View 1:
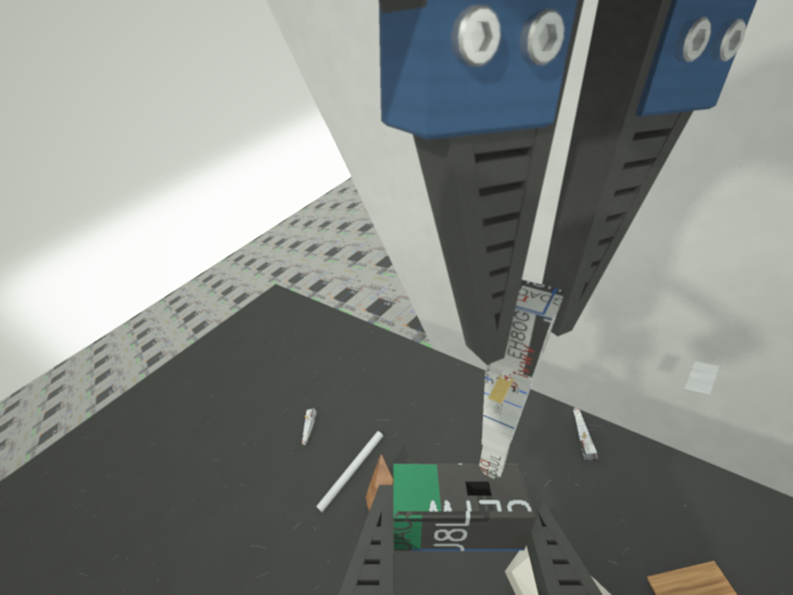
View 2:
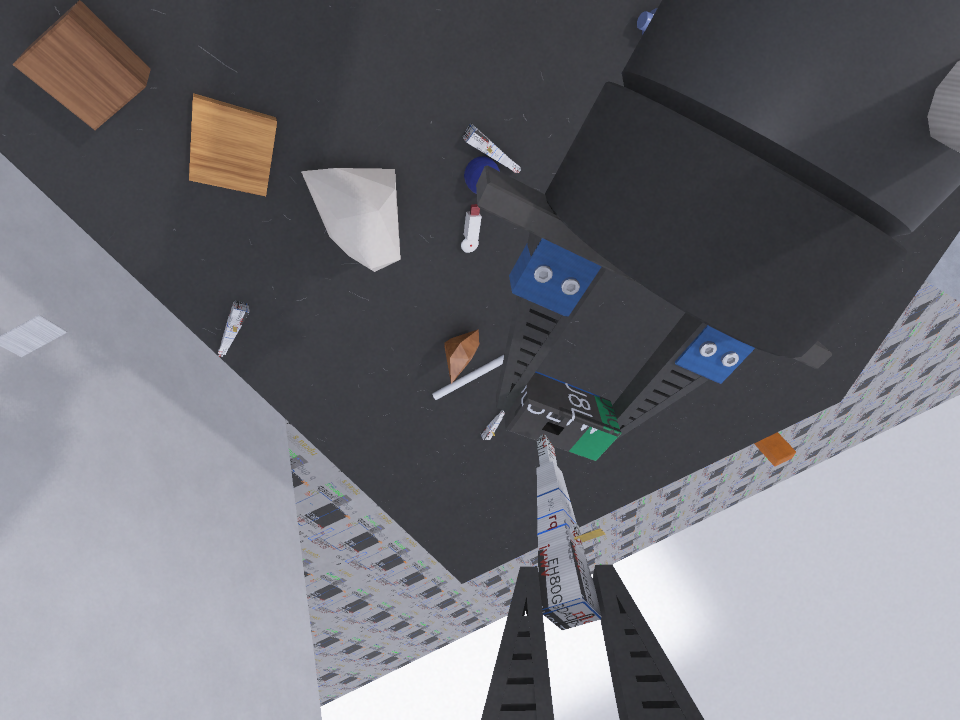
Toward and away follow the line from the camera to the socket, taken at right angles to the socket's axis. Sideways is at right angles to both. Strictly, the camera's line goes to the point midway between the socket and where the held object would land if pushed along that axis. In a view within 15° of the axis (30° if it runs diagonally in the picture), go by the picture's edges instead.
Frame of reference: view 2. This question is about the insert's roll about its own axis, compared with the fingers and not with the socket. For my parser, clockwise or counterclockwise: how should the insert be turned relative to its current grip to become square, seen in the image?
clockwise
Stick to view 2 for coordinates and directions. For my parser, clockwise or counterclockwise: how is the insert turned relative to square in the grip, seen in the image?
counterclockwise
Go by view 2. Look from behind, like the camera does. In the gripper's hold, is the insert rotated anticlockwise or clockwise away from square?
It's rotated anticlockwise by 31.1 degrees.
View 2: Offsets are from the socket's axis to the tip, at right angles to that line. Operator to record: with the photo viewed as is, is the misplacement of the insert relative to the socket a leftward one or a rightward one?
Leftward
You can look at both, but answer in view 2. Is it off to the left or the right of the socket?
left
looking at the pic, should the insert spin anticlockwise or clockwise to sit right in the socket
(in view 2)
anticlockwise
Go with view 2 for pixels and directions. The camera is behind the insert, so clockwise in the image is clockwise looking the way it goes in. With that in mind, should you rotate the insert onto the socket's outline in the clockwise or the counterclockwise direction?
Rotate it in the counterclockwise direction.
